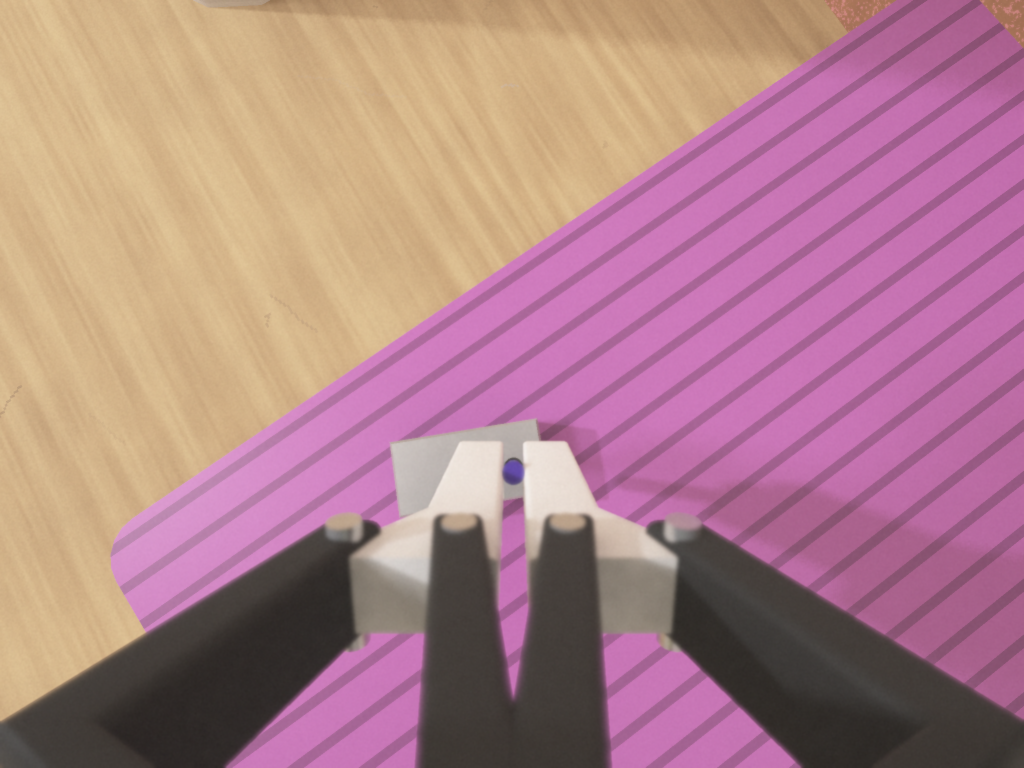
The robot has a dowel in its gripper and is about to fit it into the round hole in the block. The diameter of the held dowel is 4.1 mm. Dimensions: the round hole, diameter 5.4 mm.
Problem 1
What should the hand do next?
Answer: It's lined up and straight, so slide it straight in.

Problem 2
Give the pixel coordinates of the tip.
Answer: (513, 468)

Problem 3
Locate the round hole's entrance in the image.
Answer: (513, 467)

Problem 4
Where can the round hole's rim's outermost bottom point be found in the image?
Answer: (513, 477)

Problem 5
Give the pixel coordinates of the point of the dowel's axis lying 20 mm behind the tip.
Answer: (513, 470)

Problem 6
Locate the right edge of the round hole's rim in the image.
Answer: (523, 467)

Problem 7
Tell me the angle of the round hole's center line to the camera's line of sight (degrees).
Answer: 1

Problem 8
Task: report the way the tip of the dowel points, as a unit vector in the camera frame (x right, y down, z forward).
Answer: [0.00, 0.13, 0.99]

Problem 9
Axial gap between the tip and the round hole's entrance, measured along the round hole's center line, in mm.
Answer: Unclear from nearly end-on: probably 7 to 22 mm. A look from the side would help.

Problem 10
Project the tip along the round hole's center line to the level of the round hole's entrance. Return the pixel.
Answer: (513, 467)
